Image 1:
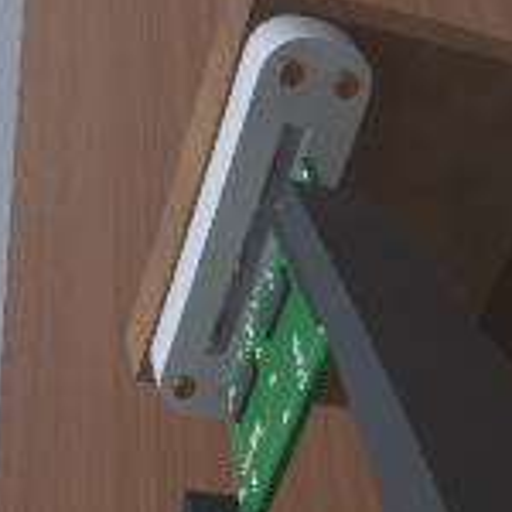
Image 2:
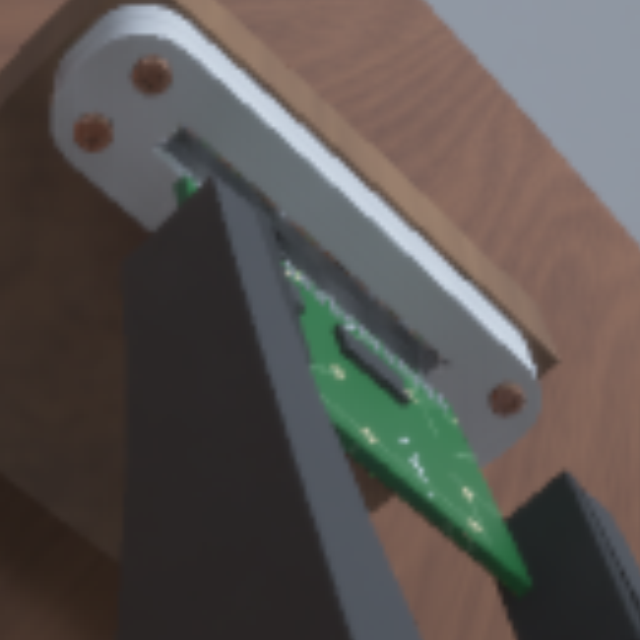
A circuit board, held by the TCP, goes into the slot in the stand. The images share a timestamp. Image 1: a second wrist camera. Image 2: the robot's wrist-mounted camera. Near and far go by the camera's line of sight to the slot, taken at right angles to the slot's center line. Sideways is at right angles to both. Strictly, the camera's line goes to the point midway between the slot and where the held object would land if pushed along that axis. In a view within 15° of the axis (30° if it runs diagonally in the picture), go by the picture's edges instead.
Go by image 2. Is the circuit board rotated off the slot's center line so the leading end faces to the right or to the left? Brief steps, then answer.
Leading end at (317, 297)
30 mm back along its center line: (374, 450)
If it were straight, that would be at (350, 473)
The difference has a component of 27.9 px to the right
At about 11.99 px/mm, that's 27.9 / 11.99 = 2.3 mm
Its back end leans asin(2.3 / 30) = 4° that way, so its leading end points to the left
Final answer: left

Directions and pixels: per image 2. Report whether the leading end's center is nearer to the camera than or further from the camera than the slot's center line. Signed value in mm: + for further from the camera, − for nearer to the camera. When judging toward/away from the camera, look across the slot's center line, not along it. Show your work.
Image 2: leading end at (317, 297), slot at (308, 261)
Image 1: leading end at (266, 274), slot at (255, 249)
Let g be the gap along the axis, d the offset away from image 2's camera, and s the offset to the right in image 2
s ≈ 0.2 mm
In image 2 it looks 3.6 mm out along the axis: 0.48 g + 0.88 d = 3.6
In image 1 it looks 3.9 mm out along the axis: 0.55 g - 0.28 d - 0.78 s = 3.9
Solving: g = 7.4 mm, d = 0.1 mm
Final answer: 0.1

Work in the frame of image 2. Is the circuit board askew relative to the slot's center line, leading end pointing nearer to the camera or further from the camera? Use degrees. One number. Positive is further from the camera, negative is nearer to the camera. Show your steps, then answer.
If it were straight, the circuit board would be seen about 30° from end-on
It's seen about 27° from end-on
Its back end leans 30 - 27 = 3° nearer to the camera, so its leading end points further from the camera
Final answer: 3
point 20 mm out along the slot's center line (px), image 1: (286, 327)
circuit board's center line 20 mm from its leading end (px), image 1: (284, 357)
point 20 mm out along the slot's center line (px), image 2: (328, 364)
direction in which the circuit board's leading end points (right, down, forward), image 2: [0.01, -0.42, 0.91]
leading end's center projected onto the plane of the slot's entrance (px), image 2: (310, 262)
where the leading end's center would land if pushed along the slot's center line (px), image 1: (255, 248)
